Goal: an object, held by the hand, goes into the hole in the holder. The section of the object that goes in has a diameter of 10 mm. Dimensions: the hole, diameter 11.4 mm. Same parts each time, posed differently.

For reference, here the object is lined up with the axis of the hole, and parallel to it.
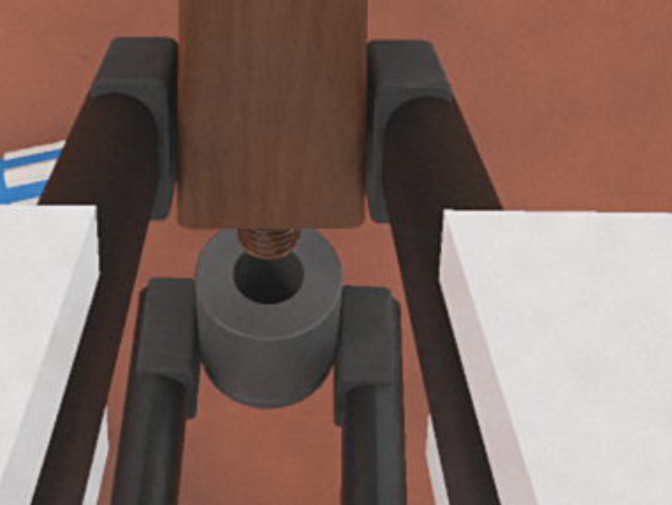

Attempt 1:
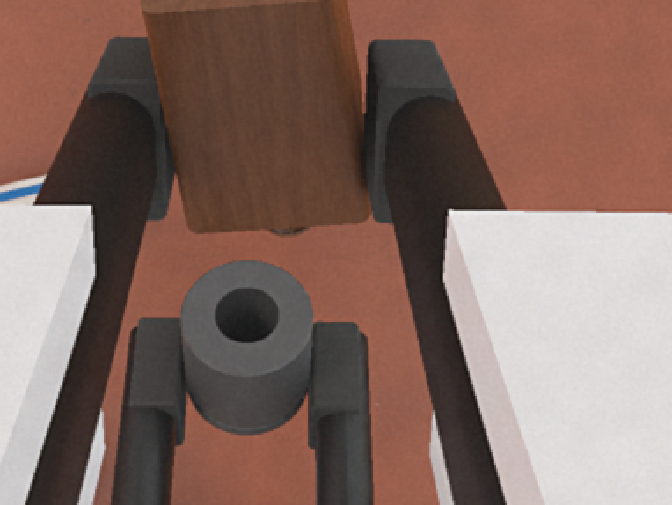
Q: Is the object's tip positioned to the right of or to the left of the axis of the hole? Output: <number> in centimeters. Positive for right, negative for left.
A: 0.7
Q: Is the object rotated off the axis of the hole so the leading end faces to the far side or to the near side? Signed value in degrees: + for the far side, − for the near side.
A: 10
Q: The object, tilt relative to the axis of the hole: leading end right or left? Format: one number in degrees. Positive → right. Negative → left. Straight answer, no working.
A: 6
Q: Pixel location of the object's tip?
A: [288, 209]
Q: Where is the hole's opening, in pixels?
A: [246, 314]
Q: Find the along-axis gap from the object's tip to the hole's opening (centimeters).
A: 3.2 cm

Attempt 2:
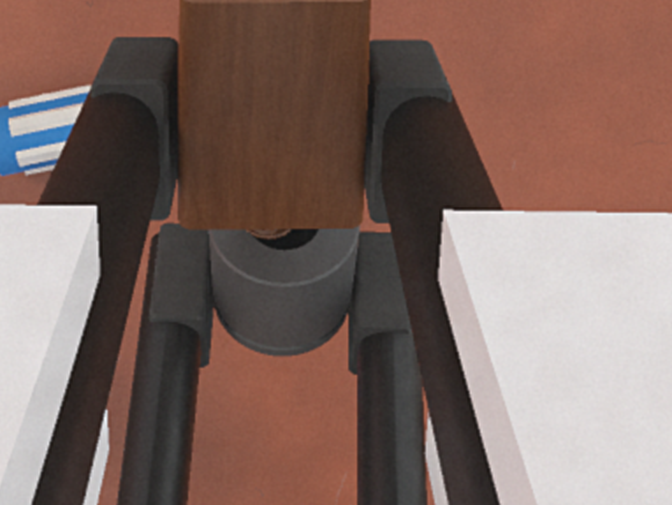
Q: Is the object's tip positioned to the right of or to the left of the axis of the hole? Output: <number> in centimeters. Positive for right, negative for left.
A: -0.2
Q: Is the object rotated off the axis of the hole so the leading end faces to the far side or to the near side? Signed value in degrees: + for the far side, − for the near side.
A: 6
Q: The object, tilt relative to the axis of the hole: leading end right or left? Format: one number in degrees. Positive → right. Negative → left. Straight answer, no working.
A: 0
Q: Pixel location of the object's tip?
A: [268, 211]
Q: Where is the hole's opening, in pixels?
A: [284, 219]
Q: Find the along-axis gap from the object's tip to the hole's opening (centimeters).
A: 0.2 cm

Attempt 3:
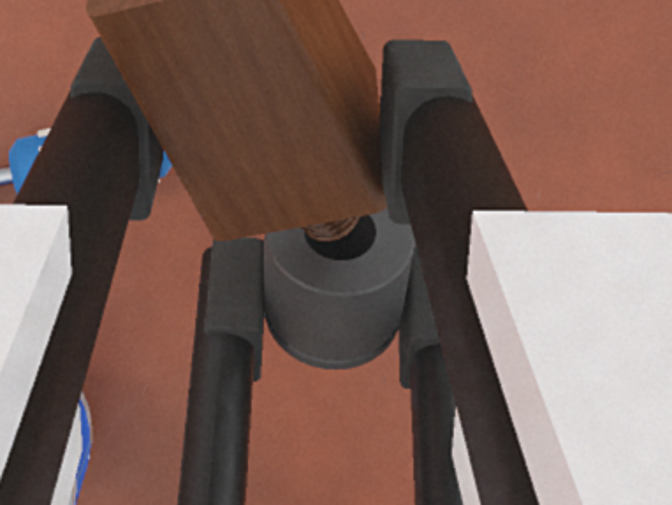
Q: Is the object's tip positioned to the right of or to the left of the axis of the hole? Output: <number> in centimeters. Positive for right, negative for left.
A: -0.2
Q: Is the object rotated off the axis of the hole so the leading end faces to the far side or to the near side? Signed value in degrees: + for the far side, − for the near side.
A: 8
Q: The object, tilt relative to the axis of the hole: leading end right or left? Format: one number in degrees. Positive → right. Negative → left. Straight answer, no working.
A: 17
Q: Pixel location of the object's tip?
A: [330, 213]
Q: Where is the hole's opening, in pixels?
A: [339, 230]
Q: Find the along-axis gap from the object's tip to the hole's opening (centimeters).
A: 0.5 cm

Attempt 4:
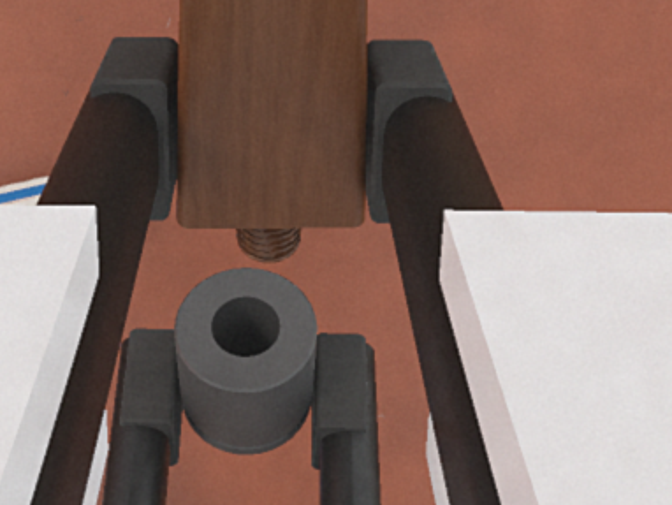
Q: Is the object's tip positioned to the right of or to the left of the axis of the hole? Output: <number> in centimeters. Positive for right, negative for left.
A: 0.4
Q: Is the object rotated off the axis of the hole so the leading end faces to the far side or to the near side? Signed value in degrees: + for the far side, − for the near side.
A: -1
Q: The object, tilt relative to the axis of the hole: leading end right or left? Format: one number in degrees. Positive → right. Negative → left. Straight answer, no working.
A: 0
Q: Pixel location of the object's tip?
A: [268, 238]
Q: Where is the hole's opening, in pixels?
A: [245, 326]
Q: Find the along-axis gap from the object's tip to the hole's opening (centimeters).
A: 2.2 cm

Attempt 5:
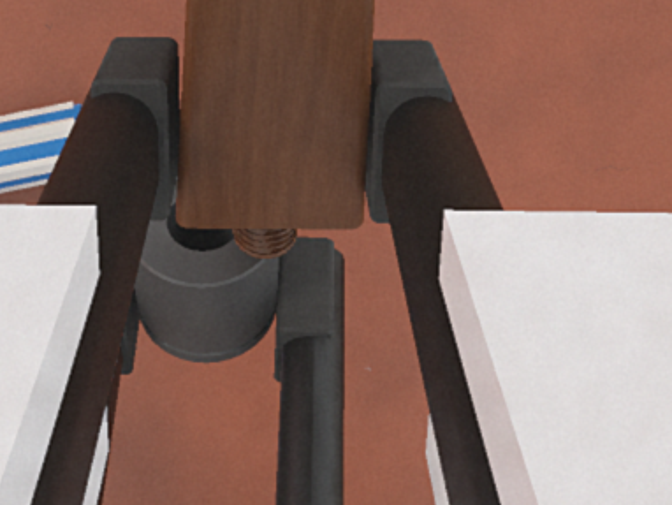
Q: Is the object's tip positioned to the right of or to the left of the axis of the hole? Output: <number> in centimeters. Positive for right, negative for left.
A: 0.9
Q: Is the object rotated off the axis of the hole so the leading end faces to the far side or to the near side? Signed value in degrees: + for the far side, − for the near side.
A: 0
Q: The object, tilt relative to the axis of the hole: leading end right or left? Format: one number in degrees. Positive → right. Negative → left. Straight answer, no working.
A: -1
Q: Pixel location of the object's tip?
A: [265, 233]
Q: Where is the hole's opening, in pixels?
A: [203, 220]
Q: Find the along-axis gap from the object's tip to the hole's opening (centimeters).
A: 0.1 cm

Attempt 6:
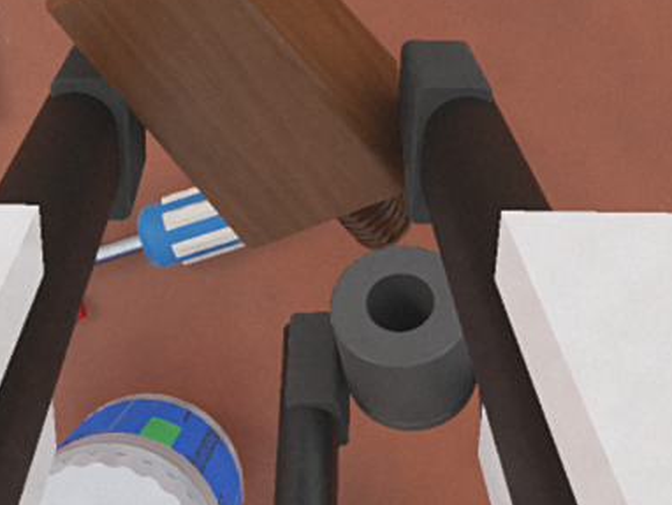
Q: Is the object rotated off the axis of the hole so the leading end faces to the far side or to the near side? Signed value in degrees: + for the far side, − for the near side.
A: -3
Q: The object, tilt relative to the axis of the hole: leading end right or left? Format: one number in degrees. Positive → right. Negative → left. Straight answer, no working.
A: 22
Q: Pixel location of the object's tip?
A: [385, 223]
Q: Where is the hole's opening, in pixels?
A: [400, 302]
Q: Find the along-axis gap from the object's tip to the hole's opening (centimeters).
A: 2.5 cm

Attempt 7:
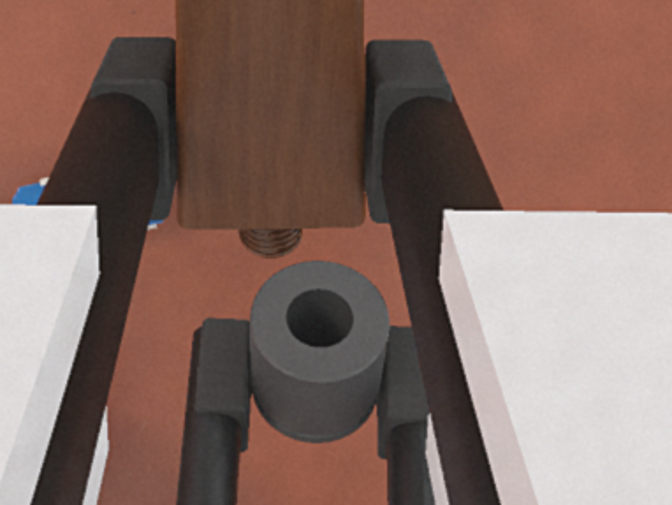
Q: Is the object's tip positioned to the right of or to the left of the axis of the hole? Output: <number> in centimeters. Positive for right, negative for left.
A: -0.8
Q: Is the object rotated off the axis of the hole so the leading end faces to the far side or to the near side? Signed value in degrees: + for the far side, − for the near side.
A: 0
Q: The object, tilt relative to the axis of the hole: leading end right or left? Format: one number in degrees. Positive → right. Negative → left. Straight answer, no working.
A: 0
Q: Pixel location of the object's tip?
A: [270, 233]
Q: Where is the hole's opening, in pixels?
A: [319, 317]
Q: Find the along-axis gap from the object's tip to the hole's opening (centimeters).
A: 2.5 cm
